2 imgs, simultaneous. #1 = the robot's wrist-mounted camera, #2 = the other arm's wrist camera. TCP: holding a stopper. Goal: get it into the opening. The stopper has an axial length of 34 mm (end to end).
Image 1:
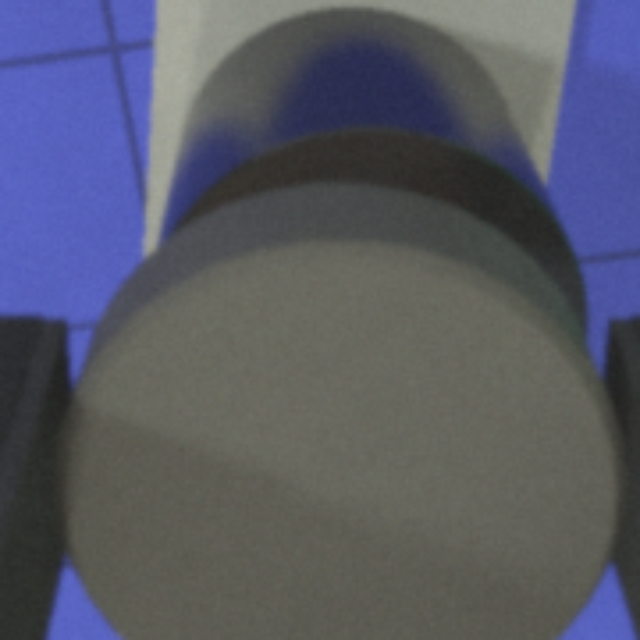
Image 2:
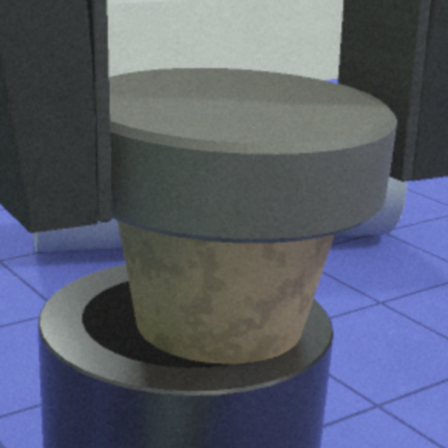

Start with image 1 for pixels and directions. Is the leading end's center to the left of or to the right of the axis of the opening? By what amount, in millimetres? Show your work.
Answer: Leading end at (332, 298), opening at (365, 337)
Gap along the axis ≈ 0.3 mm
Pushed straight in, it lands at (332, 297)
Its miss has a component of 29.5 px left
Scale that way ≈ 9.84 px/mm
Offset = 29.5 / 9.84 = 3.0 mm
Answer: 3.0 mm left

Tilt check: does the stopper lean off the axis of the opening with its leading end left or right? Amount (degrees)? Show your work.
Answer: Leading end at (332, 298)
30 mm back along its center line: (338, 475)
If it were straight, that would be at (343, 475)
The difference has a component of 5.2 px left
At about 12.55 px/mm, that's 5.2 / 12.55 = 0.4 mm
Its back end leans asin(0.4 / 30) = 1° that way, so its leading end points right
Answer: 1° right

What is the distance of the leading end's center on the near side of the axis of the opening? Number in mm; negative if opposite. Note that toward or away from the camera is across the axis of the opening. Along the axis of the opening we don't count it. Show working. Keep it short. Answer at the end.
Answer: Image 1: leading end at (332, 298), opening at (365, 337)
Image 2: leading end at (219, 323), opening at (186, 316)
Let g be the gap along the axis, d the offset away from image 1's camera, and s the offset to the right in image 1
s ≈ -3.0 mm
In image 1 it looks -4.2 mm out along the axis: 0.49 g + 0.87 d + 0.02 s = -4.2
In image 2 it looks -0.9 mm out along the axis: 0.9 g + 0.38 d - 0.23 s = -0.9
Solving: g = 0.3 mm, d = -4.9 mm
Answer: 4.9

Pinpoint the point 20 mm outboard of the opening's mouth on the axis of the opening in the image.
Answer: (377, 450)

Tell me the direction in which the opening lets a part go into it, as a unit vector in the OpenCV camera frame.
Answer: [0.00, -0.33, 0.94]

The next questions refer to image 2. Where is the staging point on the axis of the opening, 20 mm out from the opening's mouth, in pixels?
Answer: (190, 194)

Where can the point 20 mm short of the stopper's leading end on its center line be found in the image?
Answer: (227, 199)

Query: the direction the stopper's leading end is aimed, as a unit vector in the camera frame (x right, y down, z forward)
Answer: [-0.04, 0.89, 0.45]

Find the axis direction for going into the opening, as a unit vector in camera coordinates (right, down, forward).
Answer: [-0.03, 0.89, 0.45]

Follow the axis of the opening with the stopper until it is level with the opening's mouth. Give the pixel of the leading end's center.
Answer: (219, 325)

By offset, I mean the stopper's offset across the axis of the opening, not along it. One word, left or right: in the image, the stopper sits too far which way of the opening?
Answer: right

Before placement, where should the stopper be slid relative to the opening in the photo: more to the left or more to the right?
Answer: It should be slid more to the left.
